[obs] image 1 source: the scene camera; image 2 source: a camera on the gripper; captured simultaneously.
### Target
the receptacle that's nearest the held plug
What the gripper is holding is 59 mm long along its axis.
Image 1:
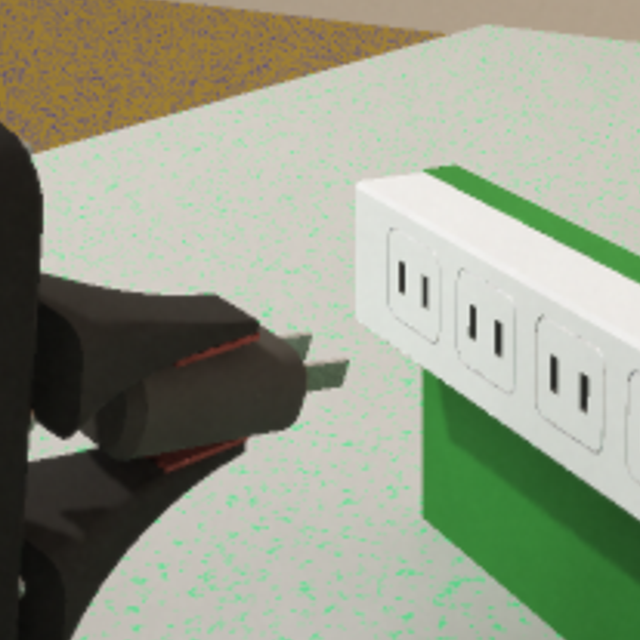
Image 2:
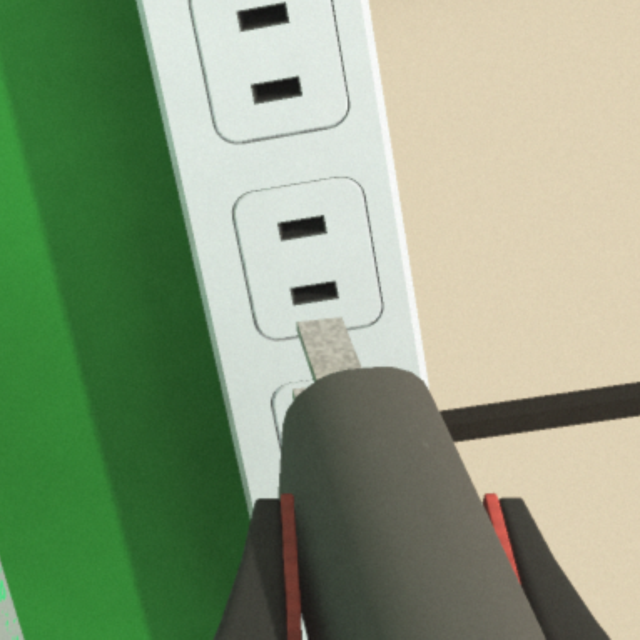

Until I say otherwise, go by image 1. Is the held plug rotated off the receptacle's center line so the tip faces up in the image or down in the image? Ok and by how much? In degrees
Down, 2°

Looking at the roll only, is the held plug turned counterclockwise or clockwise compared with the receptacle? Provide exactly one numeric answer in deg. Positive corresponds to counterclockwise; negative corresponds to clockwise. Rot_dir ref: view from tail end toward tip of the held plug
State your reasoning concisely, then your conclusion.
Across its tip, its midline runs from [322, 371] to [330, 345]
Matched to the receptacle, that would run from [324, 372] to [328, 344]
So it's rolled about 11° clockwise
Final answer: -11

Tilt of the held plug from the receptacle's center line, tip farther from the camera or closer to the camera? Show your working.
If it were straight, the held plug would be seen about 69° from end-on
It's seen about 50° from end-on
Its tail end leans 69 - 50 = 19° closer to the camera, so its tip points farther from the camera
Final answer: Farther

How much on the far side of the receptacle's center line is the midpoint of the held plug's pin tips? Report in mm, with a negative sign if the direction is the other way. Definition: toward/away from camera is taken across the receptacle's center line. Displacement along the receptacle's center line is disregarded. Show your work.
Image 1: tip at [326, 358], receptacle at [485, 330]
Image 2: tip at [315, 355], receptacle at [308, 261]
Let g be the gap along the axis, d the offset away from image 1's camera, and s the offset downward in image 1
s ≈ -0.4 mm
In image 1 it looks 34.1 mm out along the axis: 0.9 g + 0.43 d = 34.1
In image 2 it looks 13.3 mm out along the axis: 0.39 g - 0.82 d + 0.42 s = 13.3
Solving: g = 37.3 mm, d = 1.3 mm
Final answer: +1.3

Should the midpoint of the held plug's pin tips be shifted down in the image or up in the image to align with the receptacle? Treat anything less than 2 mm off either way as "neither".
neither
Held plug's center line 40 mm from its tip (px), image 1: [168, 381]
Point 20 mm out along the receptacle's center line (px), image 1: [403, 346]
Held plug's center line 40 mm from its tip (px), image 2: [407, 619]
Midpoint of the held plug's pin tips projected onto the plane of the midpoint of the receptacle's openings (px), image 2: [306, 254]
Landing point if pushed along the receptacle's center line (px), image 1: [482, 329]
